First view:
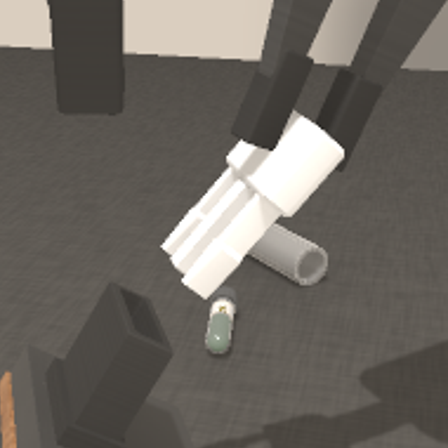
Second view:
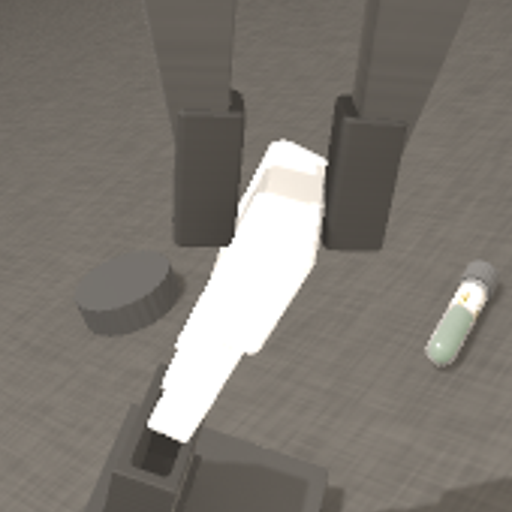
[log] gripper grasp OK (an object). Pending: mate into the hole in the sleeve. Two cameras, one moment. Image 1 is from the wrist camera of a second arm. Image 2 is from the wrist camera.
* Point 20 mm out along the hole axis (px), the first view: (180, 249)
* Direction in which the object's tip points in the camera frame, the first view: [-0.64, 0.74, 0.19]
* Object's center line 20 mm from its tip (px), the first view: (236, 209)
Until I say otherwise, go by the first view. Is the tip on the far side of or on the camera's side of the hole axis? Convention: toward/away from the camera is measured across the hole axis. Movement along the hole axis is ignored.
Camera's side
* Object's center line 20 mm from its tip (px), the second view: (225, 314)
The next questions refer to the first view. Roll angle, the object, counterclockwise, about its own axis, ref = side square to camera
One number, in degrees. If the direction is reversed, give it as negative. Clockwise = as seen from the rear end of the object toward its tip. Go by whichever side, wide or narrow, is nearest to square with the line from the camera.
27
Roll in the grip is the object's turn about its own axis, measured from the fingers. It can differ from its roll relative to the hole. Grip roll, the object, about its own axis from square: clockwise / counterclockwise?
Clockwise
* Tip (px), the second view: (182, 388)
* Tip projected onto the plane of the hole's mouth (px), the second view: (167, 445)
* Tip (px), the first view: (182, 271)
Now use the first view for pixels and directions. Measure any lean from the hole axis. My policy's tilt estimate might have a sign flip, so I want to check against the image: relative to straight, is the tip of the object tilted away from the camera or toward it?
The tip is tilted toward the camera.
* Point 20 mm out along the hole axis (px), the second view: (186, 352)
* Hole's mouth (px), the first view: (140, 314)
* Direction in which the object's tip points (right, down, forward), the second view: [-0.32, 0.59, 0.74]
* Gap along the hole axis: 16.4 mm
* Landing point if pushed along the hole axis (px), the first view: (149, 326)
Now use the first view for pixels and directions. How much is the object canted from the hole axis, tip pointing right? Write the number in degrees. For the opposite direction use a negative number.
-9
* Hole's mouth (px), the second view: (168, 422)
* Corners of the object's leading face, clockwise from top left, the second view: (178, 338), (214, 354), (186, 443), (147, 426)
